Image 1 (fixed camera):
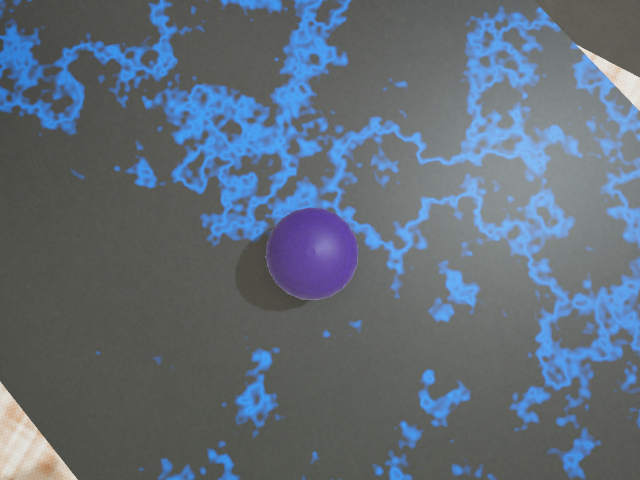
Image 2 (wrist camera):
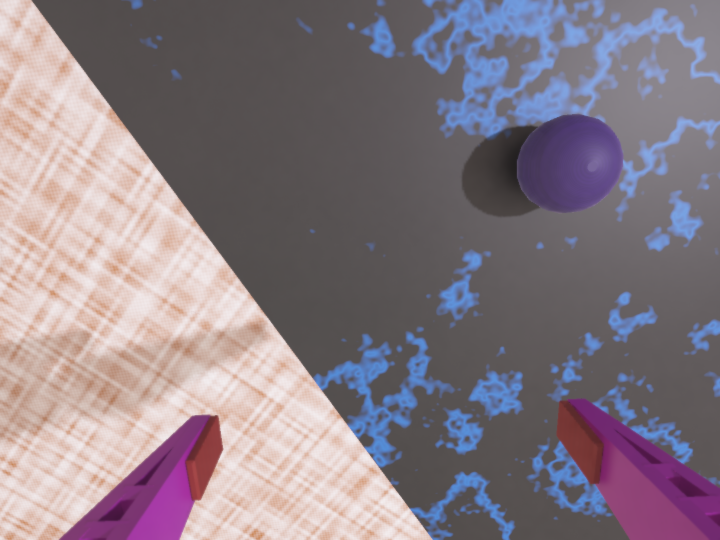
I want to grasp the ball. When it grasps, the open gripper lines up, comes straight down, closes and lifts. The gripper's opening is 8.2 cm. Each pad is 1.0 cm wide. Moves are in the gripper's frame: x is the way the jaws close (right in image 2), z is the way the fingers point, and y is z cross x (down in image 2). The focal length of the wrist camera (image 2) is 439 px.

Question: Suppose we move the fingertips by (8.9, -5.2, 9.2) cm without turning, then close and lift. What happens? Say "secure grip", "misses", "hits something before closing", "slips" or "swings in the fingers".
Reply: slips
